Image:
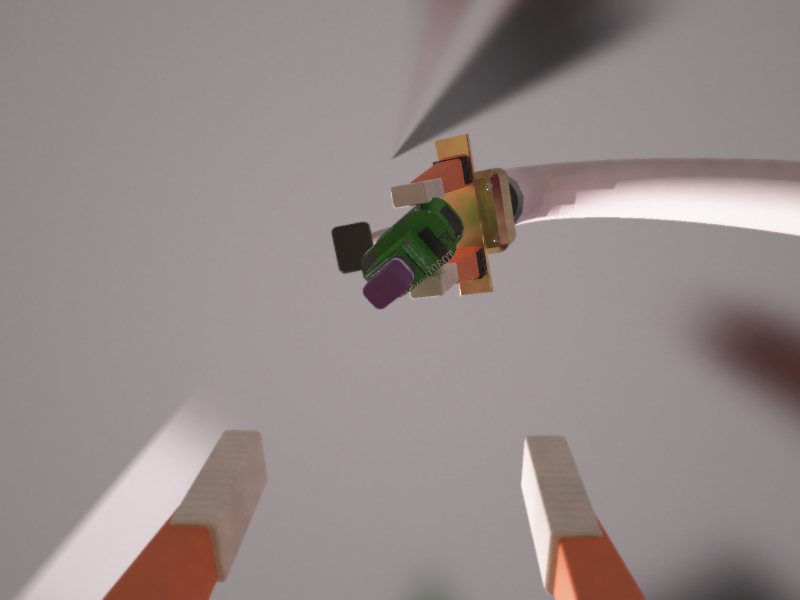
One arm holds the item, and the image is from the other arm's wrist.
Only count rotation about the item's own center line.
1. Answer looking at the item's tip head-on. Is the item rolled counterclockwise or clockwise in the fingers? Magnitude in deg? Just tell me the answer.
Counterclockwise, 30°
